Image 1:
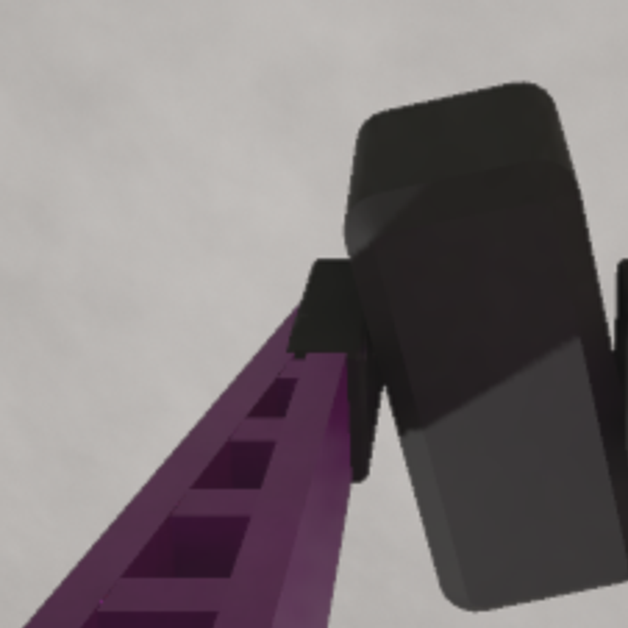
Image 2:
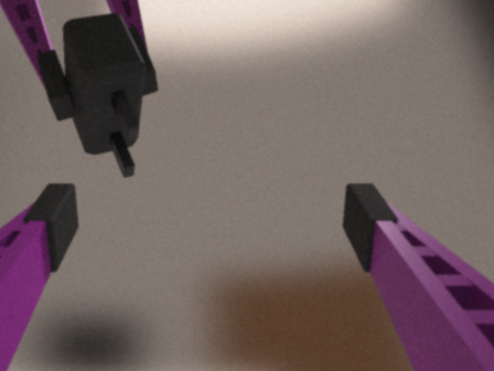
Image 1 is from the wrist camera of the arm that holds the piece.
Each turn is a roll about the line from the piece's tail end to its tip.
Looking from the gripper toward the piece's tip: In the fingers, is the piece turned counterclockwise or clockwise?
Counterclockwise
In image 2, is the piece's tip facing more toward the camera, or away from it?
Toward
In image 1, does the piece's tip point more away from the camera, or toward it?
Away
